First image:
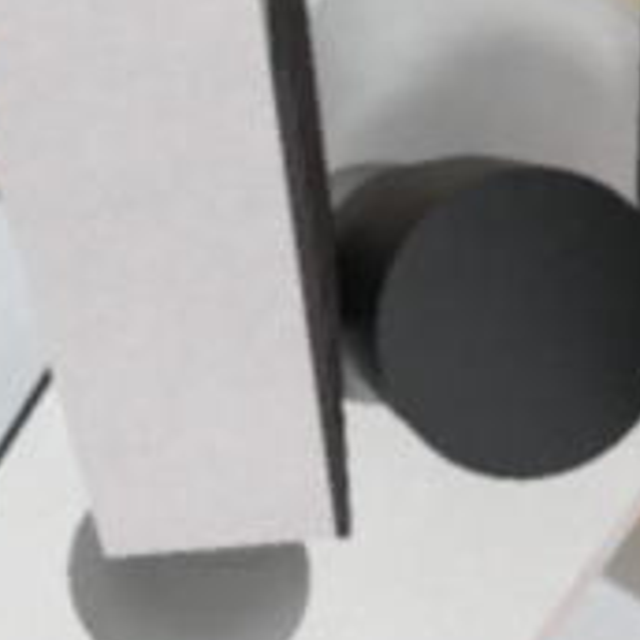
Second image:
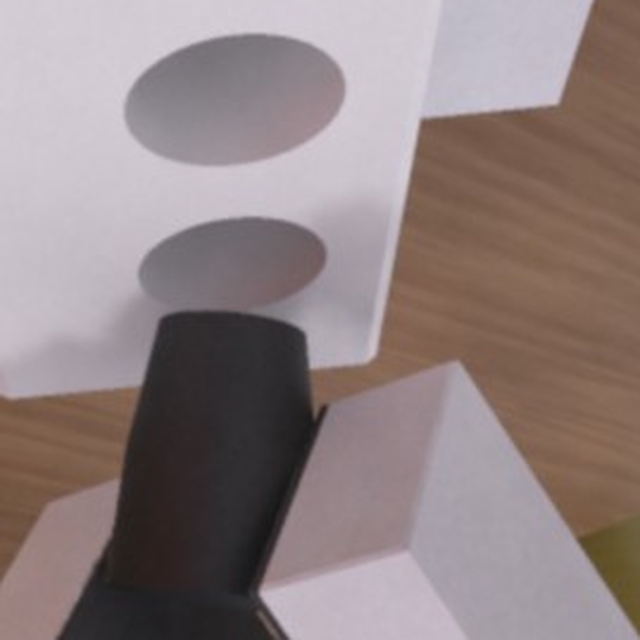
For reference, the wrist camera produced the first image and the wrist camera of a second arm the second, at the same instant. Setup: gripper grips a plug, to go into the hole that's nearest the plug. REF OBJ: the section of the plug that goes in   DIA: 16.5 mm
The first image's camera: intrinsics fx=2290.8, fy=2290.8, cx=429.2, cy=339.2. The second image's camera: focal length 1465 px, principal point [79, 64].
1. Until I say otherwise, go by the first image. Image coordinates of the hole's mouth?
[382, 285]
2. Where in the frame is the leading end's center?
[415, 265]
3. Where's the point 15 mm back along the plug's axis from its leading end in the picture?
[488, 303]
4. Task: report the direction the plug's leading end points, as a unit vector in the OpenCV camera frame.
[-0.29, -0.18, 0.94]
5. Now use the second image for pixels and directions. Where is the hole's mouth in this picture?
[232, 267]
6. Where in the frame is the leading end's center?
[232, 329]
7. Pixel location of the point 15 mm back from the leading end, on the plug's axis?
[217, 505]
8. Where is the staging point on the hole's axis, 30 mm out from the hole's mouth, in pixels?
[285, 614]
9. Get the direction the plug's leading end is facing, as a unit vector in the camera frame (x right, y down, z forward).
[0.12, -0.91, 0.39]
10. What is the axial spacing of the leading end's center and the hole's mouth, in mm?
4 mm
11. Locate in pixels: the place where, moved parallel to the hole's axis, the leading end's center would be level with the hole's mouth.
[225, 286]
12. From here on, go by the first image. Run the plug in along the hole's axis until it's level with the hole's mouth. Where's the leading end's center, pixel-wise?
[416, 249]
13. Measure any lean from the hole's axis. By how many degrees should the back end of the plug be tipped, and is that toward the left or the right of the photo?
18°, toward the left.
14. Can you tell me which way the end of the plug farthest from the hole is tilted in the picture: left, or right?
Right
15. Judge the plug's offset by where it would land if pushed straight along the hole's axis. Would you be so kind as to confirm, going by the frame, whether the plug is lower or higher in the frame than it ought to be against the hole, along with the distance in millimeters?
Higher, 2 mm
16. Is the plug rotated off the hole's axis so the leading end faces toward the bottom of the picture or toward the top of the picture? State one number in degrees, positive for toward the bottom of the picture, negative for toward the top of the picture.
5
